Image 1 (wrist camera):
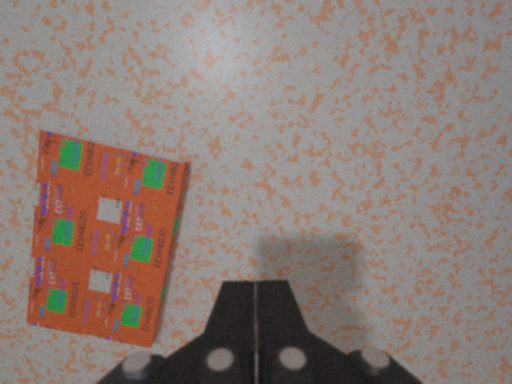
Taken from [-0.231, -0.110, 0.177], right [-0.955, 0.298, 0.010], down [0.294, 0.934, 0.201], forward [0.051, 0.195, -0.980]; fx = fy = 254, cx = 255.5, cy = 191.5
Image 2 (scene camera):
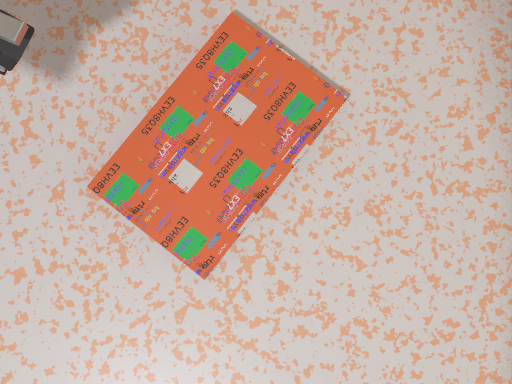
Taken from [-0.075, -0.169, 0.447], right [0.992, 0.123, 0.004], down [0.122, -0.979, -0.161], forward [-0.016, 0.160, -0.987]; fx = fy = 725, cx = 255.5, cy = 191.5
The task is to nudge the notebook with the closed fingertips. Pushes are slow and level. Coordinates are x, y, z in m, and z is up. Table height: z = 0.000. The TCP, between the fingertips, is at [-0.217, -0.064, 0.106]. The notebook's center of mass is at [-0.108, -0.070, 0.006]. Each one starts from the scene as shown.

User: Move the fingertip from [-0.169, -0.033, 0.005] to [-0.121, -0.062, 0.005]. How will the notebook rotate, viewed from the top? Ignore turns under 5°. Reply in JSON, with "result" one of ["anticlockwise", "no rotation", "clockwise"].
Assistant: {"result": "no rotation"}

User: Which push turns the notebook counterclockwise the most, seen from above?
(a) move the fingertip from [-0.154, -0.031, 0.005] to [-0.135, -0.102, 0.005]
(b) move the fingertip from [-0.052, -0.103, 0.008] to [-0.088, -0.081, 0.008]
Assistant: (a)

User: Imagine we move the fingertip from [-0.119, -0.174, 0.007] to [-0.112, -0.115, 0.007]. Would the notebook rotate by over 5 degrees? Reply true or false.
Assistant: false

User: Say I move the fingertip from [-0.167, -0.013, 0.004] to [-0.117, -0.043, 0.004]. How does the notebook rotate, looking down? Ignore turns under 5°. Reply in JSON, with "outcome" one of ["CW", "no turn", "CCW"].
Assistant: {"outcome": "CW"}

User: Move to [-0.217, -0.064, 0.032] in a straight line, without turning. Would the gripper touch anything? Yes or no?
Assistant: No

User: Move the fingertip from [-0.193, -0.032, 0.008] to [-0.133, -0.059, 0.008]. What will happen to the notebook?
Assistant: It slides along with almost no turn.
